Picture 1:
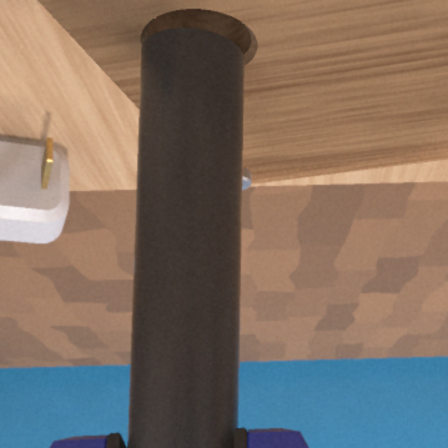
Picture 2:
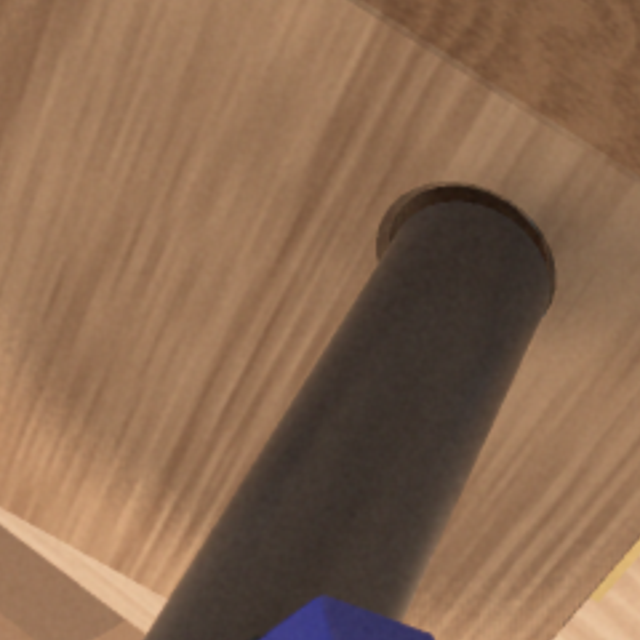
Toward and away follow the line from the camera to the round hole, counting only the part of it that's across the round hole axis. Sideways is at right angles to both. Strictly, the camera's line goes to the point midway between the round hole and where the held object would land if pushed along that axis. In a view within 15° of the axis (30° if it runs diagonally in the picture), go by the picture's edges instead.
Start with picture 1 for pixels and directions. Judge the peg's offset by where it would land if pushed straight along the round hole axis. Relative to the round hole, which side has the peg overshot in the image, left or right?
Left
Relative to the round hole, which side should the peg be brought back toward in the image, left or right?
Right
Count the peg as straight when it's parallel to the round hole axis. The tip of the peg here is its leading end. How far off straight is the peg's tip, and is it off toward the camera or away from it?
2°, toward the camera
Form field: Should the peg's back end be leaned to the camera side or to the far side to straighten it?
The back end should be leaned 2° to the camera side.
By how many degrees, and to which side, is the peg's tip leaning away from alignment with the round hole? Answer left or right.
2 degrees, right
